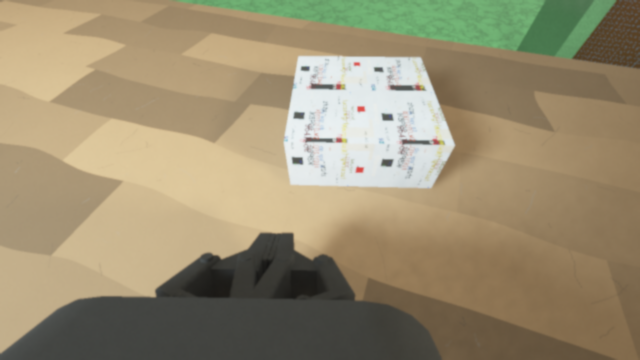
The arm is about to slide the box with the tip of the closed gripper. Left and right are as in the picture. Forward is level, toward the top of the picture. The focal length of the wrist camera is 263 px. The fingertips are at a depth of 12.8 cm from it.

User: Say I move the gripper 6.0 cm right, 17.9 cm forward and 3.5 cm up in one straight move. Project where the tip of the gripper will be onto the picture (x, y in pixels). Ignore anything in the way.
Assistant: [369, 20]

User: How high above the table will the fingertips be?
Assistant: 6.5 cm

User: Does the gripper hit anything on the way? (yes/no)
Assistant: yes

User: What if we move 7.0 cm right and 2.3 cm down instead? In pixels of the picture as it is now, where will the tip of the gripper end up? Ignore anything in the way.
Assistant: [408, 269]

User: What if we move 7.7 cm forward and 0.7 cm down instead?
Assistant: [290, 149]

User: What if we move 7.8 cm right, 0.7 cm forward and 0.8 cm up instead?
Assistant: [441, 232]

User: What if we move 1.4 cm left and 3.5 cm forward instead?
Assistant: [258, 194]

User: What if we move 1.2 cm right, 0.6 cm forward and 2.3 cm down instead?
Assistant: [305, 258]
